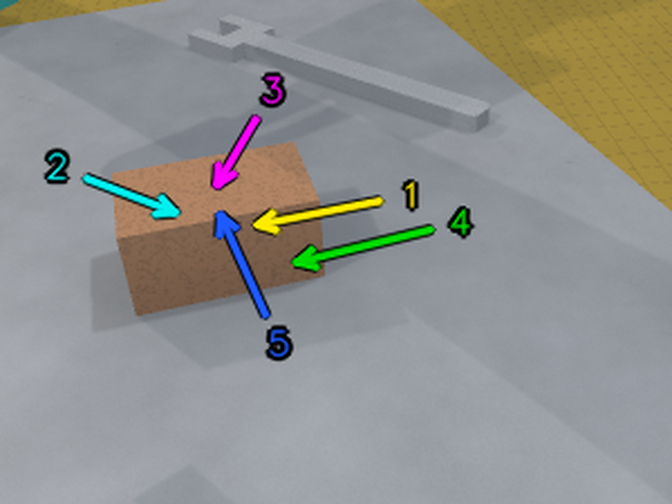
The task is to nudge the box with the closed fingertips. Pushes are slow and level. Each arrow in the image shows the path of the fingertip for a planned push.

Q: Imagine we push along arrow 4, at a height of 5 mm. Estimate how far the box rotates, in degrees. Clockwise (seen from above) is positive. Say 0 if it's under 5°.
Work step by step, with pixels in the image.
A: The push goes from (430, 229) to (296, 262).
In the image, it goes mostly left.
The center of mass is at (218, 224). Projected to the push's height, it's at (223, 250).
The push's line passes below the center of mass.
Pushing left, below the center of mass, turns it clockwise.
Answer: 10
